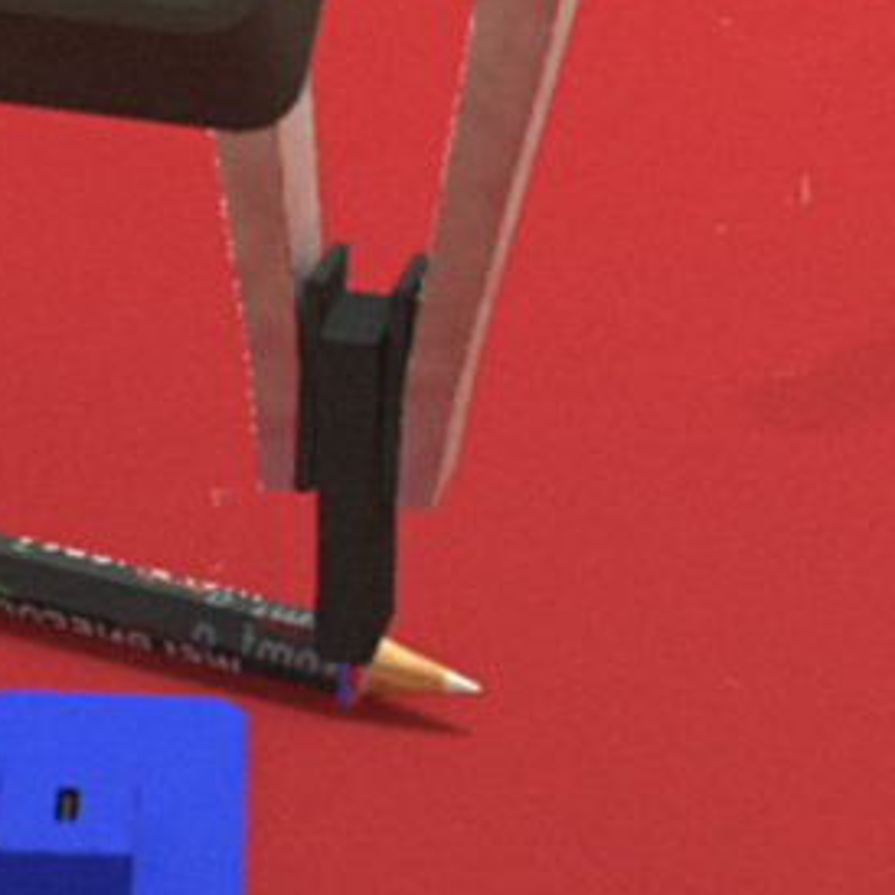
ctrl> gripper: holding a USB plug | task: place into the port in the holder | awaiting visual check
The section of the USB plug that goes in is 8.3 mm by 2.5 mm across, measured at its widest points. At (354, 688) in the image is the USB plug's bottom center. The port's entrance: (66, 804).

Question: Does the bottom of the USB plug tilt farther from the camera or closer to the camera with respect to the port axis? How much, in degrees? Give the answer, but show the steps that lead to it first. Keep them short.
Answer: Bottom at (354, 688)
30 mm back along its center line: (357, 460)
If it were straight, that would be at (367, 452)
The difference has a component of 7.5 px closer to the camera
At about 3.55 px/mm, that's 7.5 / 3.55 = 2.1 mm
Its upper end leans asin(2.1 / 30) = 4° that way, so its bottom points farther from the camera
Answer: Farther, 4°
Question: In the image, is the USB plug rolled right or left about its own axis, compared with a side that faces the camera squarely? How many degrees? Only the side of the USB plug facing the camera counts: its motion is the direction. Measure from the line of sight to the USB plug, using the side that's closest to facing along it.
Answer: Left, 13°
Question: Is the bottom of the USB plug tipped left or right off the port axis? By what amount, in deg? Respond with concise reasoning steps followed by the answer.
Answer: Bottom at (354, 688)
30 mm back along its center line: (357, 460)
If it were straight, that would be at (367, 452)
The difference has a component of 10.5 px left
At about 8.76 px/mm, that's 10.5 / 8.76 = 1.2 mm
Its upper end leans asin(1.2 / 30) = 2° that way, so its bottom points right
Answer: Right, 2°
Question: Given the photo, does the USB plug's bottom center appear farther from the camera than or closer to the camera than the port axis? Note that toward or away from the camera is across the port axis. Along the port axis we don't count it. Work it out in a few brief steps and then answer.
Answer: Bottom at (354, 688), port at (66, 804)
Gap along the axis ≈ 15.0 mm
Pushed straight in, it lands at (347, 802)
Its miss has a component of 11.6 px farther from the camera
Scale that way ≈ 4.18 px/mm
Offset = 11.6 / 4.18 = 2.8 mm
Answer: Farther
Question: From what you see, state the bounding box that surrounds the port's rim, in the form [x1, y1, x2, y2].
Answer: [53, 787, 79, 822]
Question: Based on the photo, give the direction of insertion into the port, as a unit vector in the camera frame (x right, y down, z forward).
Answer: [-0.06, 0.95, 0.31]
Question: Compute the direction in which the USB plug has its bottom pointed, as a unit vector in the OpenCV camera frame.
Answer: [-0.02, 0.93, 0.38]
